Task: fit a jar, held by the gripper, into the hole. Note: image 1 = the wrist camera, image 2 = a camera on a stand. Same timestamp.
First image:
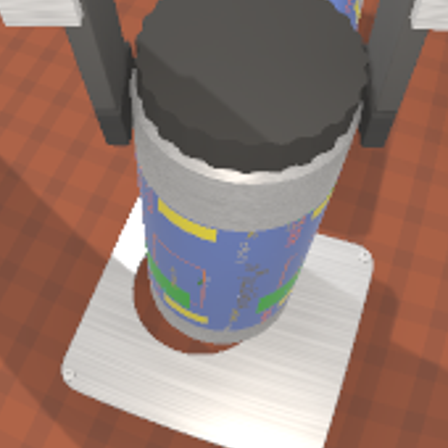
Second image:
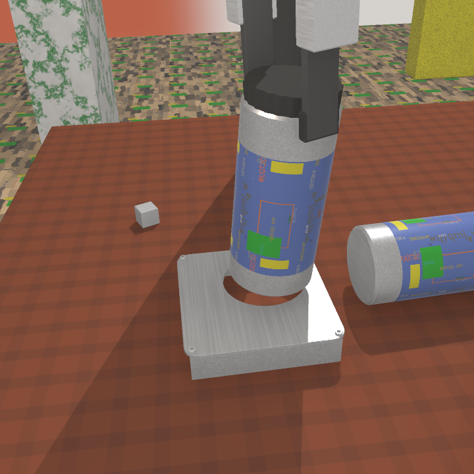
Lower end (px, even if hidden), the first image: (220, 278)
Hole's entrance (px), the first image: (200, 288)
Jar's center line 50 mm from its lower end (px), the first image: (227, 228)
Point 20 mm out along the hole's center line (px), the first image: (198, 274)
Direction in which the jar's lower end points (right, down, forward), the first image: [-0.11, 0.66, 0.75]
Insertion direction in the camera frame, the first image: [-0.03, 0.61, 0.79]
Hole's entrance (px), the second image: (264, 279)
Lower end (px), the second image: (270, 270)
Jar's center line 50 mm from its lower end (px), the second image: (277, 215)
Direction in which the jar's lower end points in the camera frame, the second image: [-0.07, 0.82, 0.56]
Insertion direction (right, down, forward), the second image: [0.02, 0.85, 0.52]
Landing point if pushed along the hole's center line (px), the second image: (270, 286)
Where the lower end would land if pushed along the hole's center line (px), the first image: (221, 288)
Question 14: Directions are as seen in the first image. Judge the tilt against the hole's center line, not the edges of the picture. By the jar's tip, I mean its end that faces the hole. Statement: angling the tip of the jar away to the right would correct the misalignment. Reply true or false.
true
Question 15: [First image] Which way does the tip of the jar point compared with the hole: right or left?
Left
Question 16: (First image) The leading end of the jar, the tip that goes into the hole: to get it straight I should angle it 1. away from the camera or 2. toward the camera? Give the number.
1
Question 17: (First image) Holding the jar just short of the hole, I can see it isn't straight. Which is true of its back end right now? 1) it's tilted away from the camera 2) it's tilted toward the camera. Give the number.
1
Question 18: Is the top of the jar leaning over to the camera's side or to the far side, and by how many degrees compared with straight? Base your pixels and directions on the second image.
To the camera's side, 3 degrees.
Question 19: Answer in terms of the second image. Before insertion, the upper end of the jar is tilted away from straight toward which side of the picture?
Right
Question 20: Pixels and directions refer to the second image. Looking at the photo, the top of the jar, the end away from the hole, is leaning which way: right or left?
right
